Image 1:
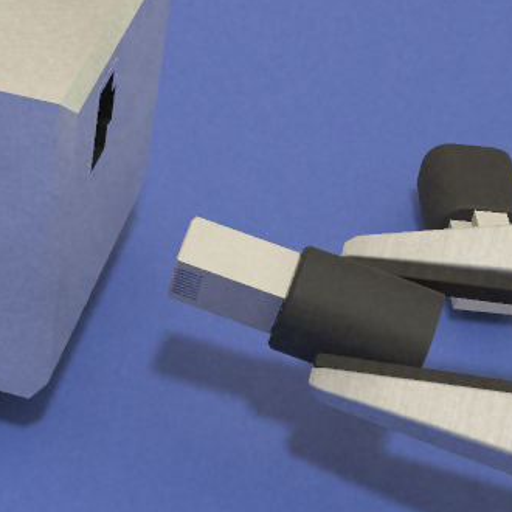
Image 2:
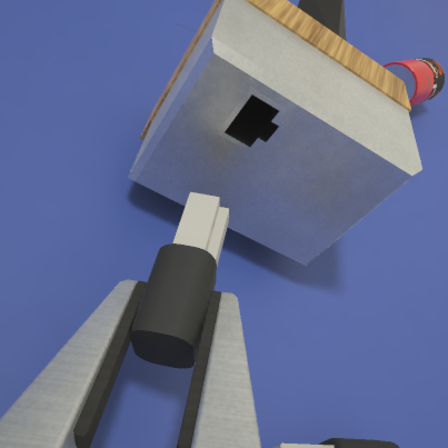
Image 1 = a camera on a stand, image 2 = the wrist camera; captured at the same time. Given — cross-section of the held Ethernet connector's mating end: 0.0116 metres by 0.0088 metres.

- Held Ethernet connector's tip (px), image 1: [179, 257]
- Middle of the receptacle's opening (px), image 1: [102, 122]
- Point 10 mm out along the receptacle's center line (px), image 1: [177, 139]
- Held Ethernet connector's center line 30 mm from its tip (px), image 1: [394, 335]
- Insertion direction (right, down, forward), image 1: [-0.94, -0.24, 0.23]
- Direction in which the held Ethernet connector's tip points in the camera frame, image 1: [-0.93, -0.34, 0.16]
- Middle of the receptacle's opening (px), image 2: [251, 121]
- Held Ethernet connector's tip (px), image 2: [205, 210]
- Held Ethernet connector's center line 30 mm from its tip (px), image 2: [168, 331]
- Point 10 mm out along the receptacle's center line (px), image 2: [246, 149]
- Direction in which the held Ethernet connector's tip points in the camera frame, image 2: [0.17, -0.76, 0.63]
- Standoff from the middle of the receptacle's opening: 12.6 mm
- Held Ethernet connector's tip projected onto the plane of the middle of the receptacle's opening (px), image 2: [213, 174]
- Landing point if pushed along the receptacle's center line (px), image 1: [89, 236]

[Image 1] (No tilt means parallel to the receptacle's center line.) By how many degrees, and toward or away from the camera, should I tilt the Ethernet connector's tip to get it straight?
4 degrees, away from the camera.

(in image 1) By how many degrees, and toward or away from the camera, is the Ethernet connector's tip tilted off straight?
4 degrees, toward the camera.

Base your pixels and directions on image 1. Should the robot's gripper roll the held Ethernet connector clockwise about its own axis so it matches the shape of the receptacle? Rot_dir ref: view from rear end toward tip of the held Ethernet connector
Yes

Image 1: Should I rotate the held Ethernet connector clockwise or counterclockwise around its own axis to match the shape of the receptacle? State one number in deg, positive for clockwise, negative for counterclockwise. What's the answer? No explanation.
27

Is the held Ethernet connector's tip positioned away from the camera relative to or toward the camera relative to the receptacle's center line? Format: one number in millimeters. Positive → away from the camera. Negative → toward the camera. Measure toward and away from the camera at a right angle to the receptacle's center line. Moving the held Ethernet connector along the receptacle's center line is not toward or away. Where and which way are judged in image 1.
10.8

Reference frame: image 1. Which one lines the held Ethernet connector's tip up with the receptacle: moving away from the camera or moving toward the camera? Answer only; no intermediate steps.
Toward

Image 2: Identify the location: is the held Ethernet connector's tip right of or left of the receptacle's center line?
Left
